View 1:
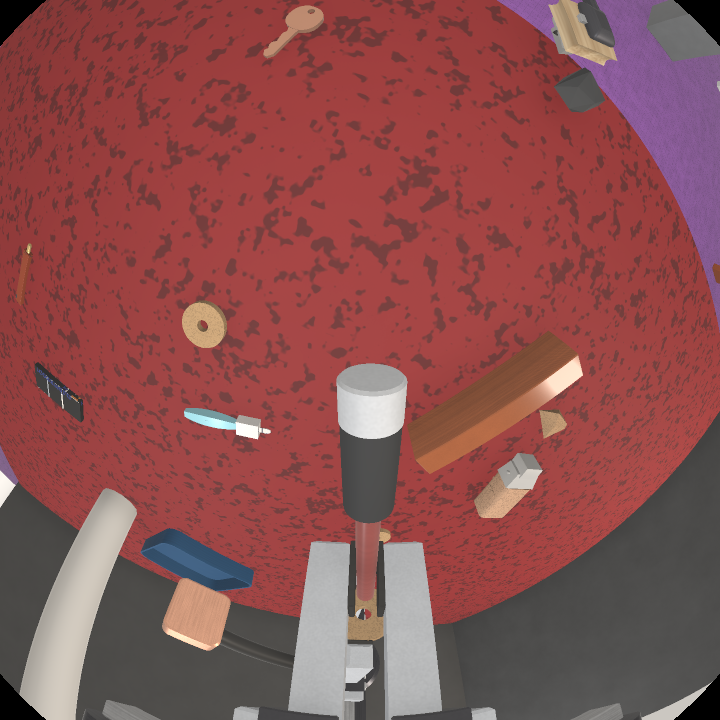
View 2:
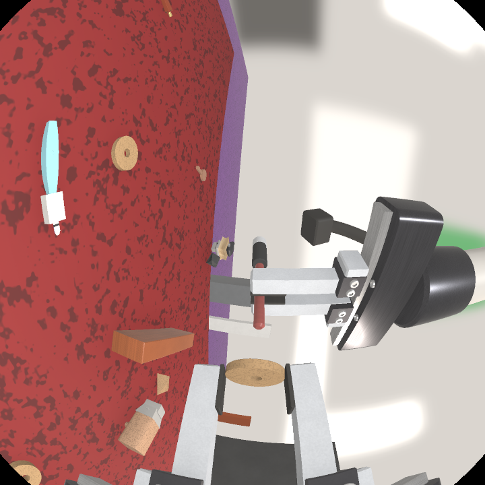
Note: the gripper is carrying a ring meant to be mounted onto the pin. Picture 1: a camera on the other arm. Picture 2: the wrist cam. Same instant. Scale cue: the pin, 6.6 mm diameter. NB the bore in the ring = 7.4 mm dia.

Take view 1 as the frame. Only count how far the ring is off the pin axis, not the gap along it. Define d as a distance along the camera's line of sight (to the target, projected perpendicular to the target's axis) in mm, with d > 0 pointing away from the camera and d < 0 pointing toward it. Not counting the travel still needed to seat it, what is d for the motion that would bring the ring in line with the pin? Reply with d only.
-1.2
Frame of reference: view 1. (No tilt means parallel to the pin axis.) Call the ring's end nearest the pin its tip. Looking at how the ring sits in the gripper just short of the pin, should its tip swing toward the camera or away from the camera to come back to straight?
Its tip should swing 2.8° away from the camera.
